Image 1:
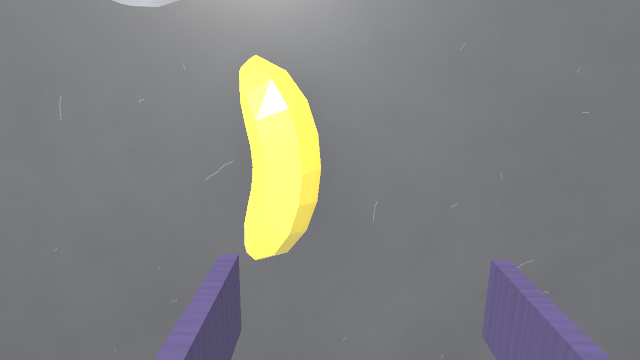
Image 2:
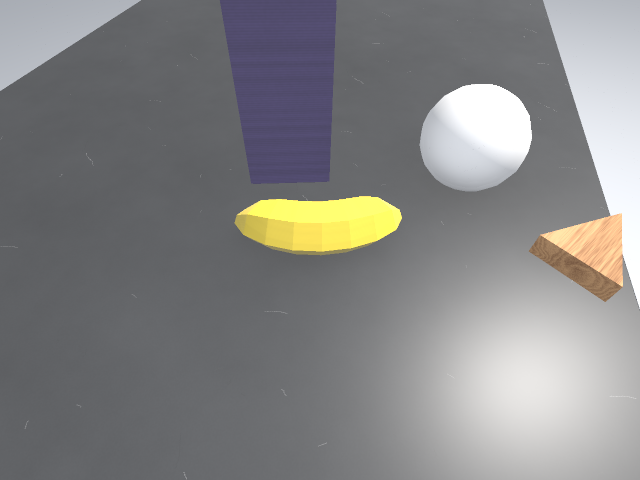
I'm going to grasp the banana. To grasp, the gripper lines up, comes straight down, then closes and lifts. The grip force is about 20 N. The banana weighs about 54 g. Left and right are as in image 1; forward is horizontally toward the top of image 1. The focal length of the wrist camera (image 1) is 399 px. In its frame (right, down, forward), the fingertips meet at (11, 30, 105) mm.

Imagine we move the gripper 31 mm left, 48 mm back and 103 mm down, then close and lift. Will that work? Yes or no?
No

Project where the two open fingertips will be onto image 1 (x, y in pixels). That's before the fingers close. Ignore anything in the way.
(228, 273) and (345, 276)
